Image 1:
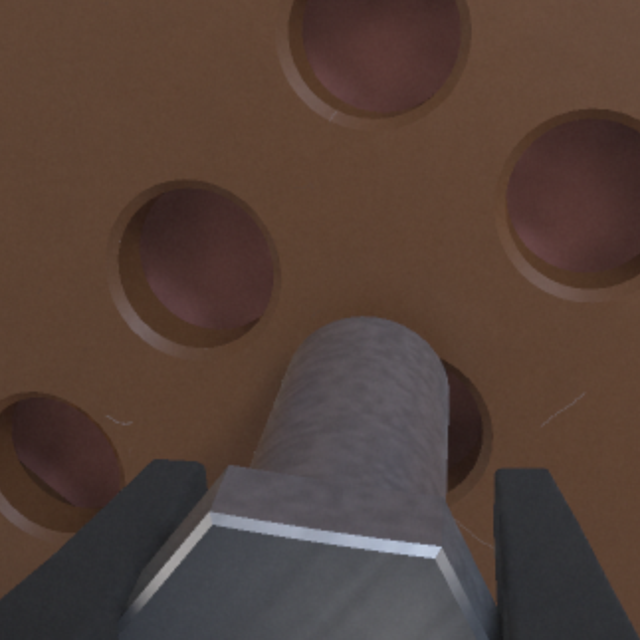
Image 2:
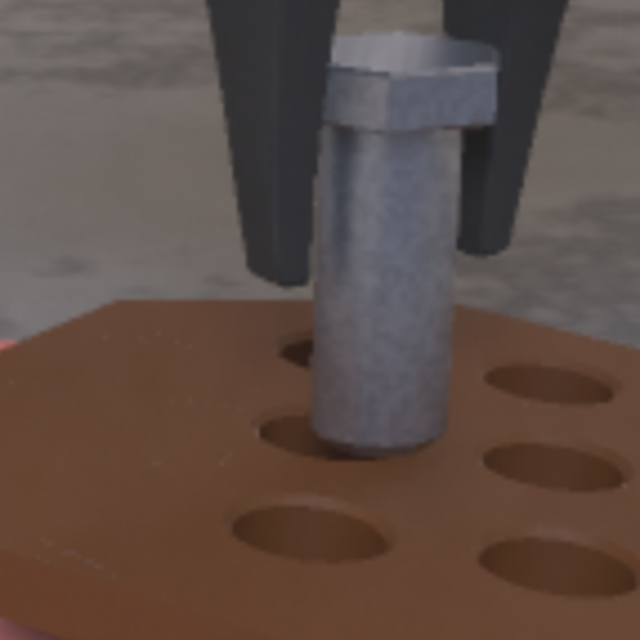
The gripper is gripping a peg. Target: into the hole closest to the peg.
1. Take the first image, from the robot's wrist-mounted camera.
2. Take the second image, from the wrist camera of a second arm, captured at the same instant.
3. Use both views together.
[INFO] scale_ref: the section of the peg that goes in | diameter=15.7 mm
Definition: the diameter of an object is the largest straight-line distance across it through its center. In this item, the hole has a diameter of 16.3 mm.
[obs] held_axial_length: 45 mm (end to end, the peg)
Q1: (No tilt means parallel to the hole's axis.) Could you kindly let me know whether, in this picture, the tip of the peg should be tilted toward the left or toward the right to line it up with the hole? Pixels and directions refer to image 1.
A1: The tip should be tilted toward the right.
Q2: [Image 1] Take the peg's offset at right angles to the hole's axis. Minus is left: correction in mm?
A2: 5 mm
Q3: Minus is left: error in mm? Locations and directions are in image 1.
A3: -5 mm
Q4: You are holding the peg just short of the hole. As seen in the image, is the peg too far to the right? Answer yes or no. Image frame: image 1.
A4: No
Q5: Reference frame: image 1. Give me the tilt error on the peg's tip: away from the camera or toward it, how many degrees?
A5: Toward the camera, 3°
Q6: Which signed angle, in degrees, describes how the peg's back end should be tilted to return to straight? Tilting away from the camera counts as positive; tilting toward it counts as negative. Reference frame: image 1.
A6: -3°
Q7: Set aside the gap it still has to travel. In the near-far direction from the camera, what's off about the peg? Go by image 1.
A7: It's too near the camera.
